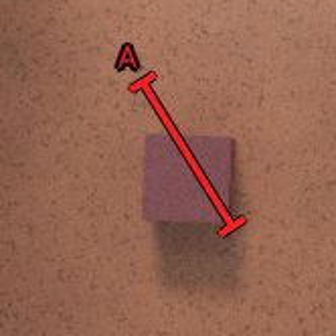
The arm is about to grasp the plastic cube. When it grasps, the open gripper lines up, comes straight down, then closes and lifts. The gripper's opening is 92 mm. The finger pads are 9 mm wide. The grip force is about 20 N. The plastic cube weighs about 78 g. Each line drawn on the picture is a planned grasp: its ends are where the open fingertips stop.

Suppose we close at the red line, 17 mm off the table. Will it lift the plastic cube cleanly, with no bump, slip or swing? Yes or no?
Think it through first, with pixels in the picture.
Open fingertips: (142, 82) and (232, 226)
Way in: clear.
The fingers overlap it by 27 mm from their tips.
Width at the pads: 54 mm
Once gripped, the pads press on it about 15° from head-on.
Weight: about 78 g
Center of mass: (190, 177), 7 mm horizontally from the middle of where it's gripped
The pads can hold that.
Answer: Yes
